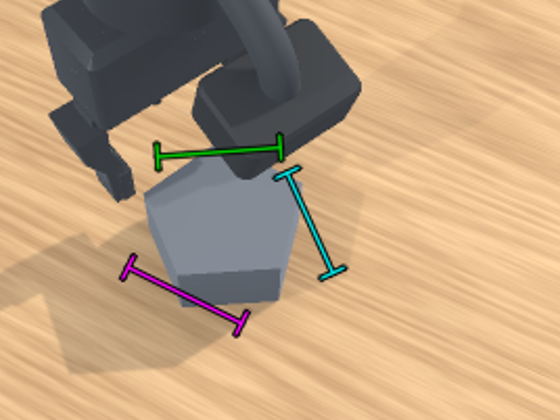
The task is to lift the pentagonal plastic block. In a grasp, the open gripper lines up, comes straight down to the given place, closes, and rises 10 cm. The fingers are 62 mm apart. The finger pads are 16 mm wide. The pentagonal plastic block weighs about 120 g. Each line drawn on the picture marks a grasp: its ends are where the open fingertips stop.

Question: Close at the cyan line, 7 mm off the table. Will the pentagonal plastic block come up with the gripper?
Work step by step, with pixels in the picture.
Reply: Open fingertips: [287, 172] and [332, 272]
Way in: clear.
The fingers overlap it by 28 mm from their tips.
They only catch its edge, so the first finger pushes it aside.
Answer: No
